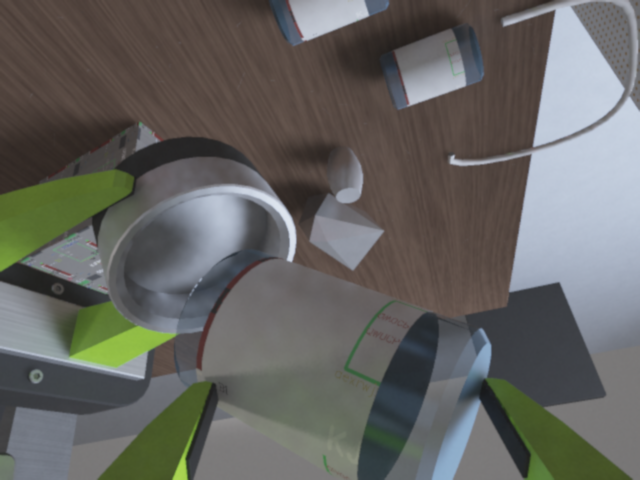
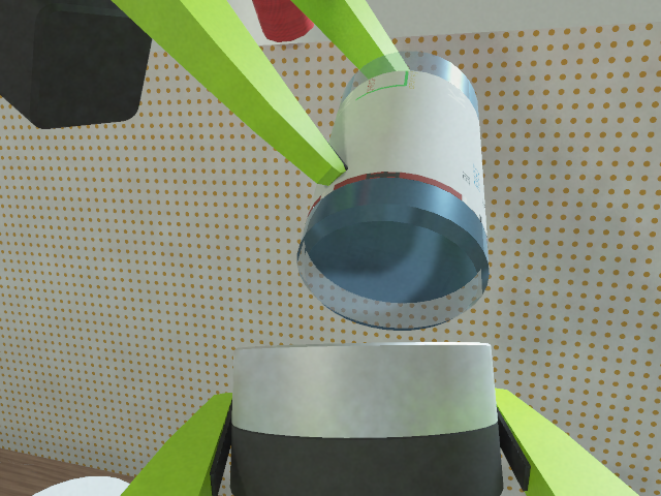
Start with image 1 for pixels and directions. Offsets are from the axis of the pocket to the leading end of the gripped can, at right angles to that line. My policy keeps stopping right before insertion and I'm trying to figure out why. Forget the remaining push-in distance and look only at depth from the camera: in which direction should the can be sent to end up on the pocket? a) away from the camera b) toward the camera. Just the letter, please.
b

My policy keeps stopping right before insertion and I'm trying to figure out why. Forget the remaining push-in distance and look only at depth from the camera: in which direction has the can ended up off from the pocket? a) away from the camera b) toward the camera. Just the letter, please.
a

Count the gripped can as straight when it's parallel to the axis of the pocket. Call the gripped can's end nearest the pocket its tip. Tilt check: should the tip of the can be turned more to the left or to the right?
right

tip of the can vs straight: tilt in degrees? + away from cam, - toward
+5°

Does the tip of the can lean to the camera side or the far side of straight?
It leans to the far side, by 5°.
